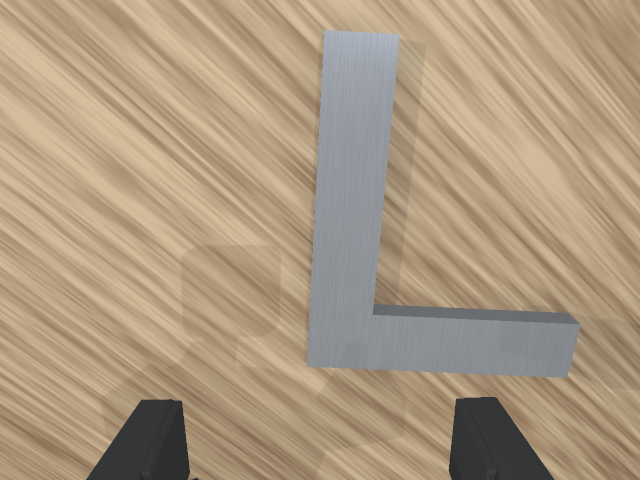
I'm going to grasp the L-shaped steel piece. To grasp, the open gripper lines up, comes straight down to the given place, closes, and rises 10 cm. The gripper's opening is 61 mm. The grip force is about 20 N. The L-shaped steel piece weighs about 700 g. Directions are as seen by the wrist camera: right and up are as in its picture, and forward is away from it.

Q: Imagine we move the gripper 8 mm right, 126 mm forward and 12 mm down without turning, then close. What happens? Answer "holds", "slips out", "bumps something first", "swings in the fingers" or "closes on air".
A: bumps something first

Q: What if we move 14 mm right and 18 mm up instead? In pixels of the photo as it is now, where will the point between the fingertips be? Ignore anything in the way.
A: (379, 357)

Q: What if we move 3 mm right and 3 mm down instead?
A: (330, 448)

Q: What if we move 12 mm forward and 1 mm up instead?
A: (317, 410)

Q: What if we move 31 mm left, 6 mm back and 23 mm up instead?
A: (174, 342)
